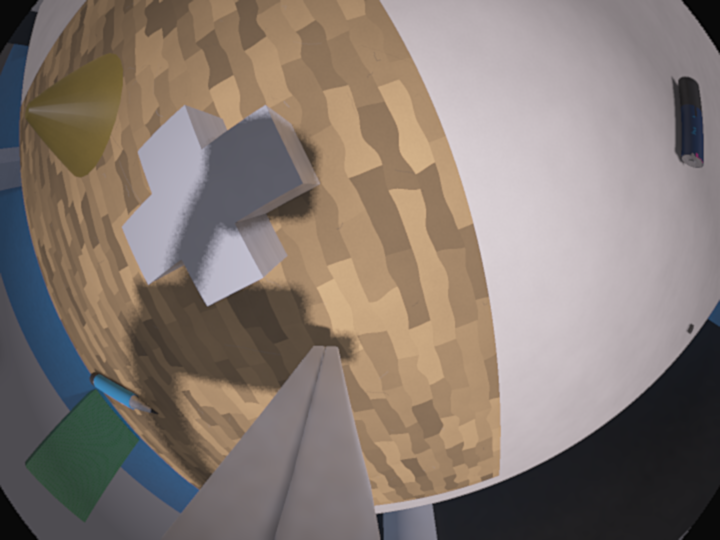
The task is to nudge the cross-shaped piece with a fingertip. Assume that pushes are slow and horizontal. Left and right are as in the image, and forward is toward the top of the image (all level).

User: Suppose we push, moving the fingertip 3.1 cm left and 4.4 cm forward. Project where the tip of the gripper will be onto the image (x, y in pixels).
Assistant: [238, 252]

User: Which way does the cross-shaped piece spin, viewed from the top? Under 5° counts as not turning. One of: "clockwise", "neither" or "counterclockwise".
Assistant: neither

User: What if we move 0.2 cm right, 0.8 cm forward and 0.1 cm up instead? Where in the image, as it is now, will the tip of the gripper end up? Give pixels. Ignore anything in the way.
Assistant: [331, 344]

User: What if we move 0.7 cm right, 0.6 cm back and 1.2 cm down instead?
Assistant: [347, 355]

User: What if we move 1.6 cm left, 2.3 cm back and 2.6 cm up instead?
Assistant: [281, 440]
